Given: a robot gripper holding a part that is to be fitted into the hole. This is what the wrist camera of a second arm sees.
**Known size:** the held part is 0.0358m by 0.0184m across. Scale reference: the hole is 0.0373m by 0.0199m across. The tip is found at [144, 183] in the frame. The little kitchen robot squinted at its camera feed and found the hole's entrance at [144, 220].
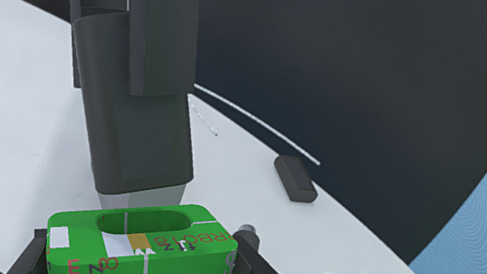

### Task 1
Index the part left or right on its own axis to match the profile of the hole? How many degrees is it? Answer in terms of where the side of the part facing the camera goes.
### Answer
Right, 2°
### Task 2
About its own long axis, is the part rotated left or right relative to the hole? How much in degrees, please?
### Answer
Left, 2°
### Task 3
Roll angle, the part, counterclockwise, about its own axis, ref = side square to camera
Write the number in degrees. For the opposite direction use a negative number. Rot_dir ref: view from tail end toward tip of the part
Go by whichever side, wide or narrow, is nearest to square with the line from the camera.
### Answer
10
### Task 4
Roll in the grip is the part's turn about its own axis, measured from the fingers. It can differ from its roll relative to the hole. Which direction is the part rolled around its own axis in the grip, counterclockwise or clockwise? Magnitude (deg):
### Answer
Clockwise, 27°
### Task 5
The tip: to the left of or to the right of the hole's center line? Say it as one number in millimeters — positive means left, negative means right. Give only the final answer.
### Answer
0.5
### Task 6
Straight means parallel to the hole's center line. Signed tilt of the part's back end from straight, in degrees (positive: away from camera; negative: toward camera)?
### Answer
+2°
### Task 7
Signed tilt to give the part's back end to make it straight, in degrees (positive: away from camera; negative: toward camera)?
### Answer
-2°
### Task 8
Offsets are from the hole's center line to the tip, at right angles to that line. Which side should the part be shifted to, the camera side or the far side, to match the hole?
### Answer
The far side, 4.6 mm.
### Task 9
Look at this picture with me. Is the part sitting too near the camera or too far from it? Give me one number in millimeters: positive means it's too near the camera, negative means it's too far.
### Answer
+4.6 mm
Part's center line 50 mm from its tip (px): [128, 43]
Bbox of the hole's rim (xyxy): [96, 208, 191, 233]
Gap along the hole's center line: 16.9 mm
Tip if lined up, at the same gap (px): [146, 179]
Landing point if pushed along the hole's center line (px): [142, 225]
